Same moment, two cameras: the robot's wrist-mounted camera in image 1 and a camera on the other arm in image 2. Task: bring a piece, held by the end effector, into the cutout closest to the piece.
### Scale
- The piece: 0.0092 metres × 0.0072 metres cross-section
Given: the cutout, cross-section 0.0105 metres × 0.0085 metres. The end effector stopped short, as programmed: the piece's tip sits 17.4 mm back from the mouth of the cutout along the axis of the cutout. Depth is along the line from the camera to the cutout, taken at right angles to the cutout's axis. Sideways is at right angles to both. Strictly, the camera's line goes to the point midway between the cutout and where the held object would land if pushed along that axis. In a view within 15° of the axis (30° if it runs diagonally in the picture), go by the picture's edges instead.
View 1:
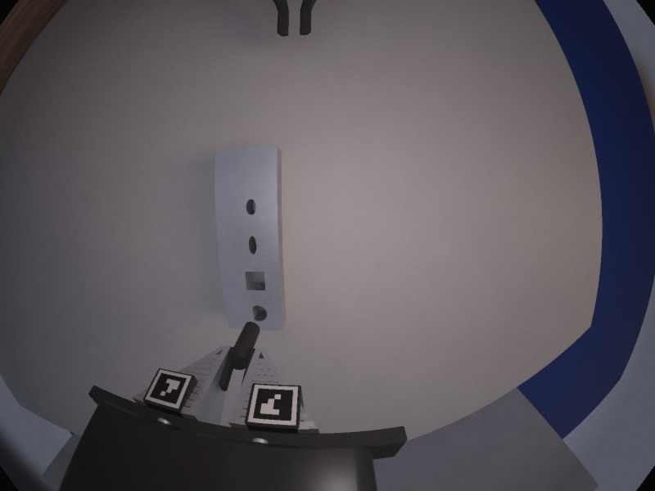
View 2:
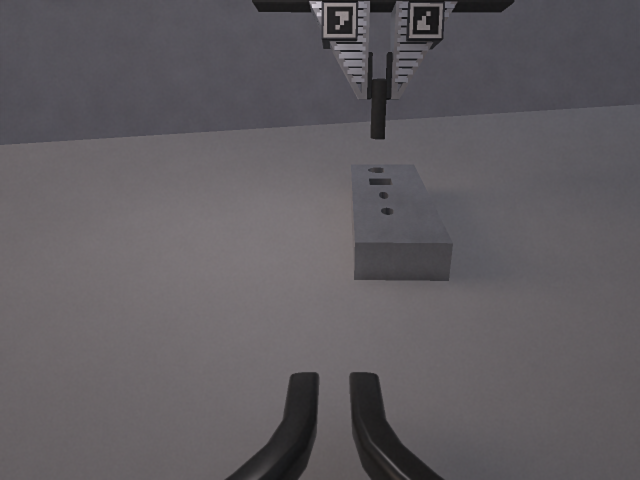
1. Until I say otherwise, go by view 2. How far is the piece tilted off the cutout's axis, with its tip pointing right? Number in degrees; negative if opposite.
0.1
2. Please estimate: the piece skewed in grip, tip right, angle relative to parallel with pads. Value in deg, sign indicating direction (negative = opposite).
0.4
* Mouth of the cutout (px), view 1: [258, 313]
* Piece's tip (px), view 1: [251, 329]
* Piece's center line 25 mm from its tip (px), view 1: [239, 356]
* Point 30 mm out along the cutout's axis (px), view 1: [245, 341]
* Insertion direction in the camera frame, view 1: [-0.04, -0.21, 0.98]
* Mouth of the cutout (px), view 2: [377, 170]
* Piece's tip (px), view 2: [379, 137]
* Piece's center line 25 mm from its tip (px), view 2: [381, 87]
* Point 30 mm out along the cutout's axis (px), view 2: [380, 113]
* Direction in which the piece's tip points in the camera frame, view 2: [0.00, 0.91, 0.41]
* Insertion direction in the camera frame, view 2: [0.00, 0.91, 0.41]
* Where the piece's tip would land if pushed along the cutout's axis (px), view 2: [377, 169]
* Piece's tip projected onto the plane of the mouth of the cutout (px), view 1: [258, 314]
